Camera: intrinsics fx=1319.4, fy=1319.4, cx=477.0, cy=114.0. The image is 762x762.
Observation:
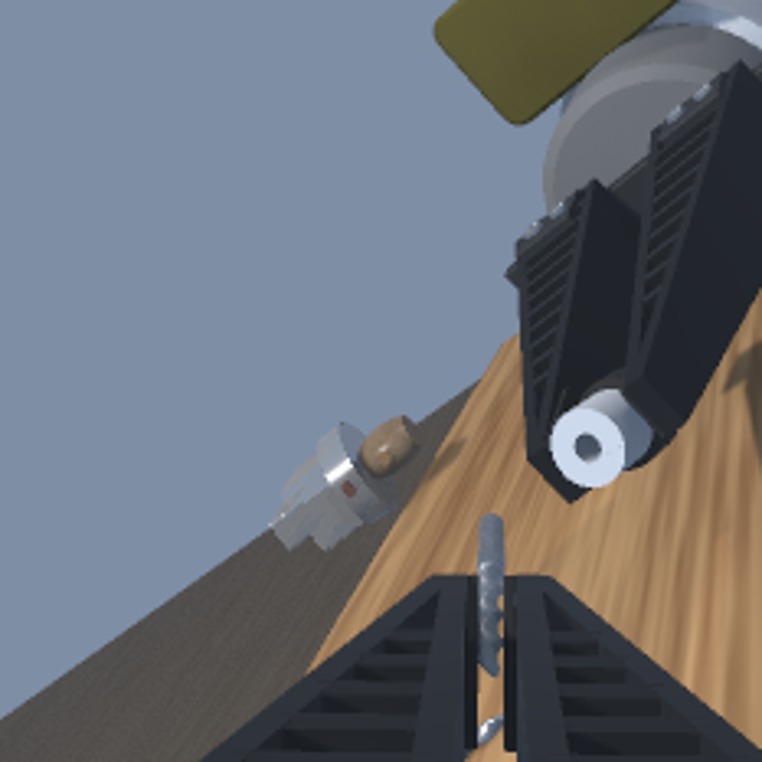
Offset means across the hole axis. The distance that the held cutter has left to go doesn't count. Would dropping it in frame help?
No

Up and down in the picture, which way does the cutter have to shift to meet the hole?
Up

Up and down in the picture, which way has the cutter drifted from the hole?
Down

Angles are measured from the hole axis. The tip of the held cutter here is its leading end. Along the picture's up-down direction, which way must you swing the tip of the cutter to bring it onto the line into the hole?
Upward

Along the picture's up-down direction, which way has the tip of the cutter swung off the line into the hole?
Downward

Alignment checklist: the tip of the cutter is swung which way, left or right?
left

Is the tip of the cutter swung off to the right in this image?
No.

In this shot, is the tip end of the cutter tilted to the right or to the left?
It's tilted to the left.

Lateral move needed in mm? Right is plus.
2.2 mm
